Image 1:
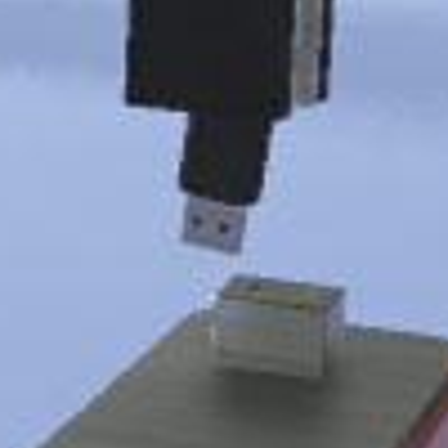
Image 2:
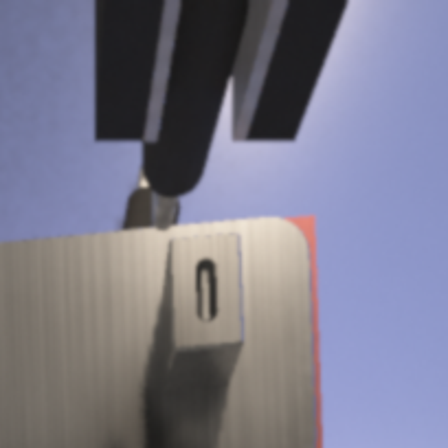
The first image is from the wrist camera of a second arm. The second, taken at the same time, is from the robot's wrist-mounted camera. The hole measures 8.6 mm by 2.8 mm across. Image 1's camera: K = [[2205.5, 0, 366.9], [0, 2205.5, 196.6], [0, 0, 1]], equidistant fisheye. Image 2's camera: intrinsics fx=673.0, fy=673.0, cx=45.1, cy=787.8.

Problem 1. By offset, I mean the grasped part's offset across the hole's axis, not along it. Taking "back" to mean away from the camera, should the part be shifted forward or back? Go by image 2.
forward

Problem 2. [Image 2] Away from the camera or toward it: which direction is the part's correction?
Toward the camera.

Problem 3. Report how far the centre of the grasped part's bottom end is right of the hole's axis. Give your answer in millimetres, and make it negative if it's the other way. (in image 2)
-8

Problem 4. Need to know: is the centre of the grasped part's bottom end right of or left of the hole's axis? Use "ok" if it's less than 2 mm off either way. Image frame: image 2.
Left

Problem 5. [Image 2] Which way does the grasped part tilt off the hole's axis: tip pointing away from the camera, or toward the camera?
Away

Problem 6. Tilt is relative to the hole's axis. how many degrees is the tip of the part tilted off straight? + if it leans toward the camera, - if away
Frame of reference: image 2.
-6°
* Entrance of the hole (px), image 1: [279, 290]
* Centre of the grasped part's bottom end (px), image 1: [210, 248]
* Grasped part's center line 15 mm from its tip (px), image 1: [228, 133]
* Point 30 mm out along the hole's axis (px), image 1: [286, 62]
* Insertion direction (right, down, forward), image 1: [-0.04, 0.96, 0.28]
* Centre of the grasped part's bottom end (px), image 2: [162, 196]
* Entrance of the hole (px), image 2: [206, 290]
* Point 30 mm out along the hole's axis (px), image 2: [261, 42]
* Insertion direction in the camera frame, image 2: [0.08, 0.00, 1.00]
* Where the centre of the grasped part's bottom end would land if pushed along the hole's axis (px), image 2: [157, 239]
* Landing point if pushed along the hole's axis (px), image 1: [209, 298]

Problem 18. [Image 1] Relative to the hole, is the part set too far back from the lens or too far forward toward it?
Too far forward toward the lens, 4 mm.

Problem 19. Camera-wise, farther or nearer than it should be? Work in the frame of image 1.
Nearer
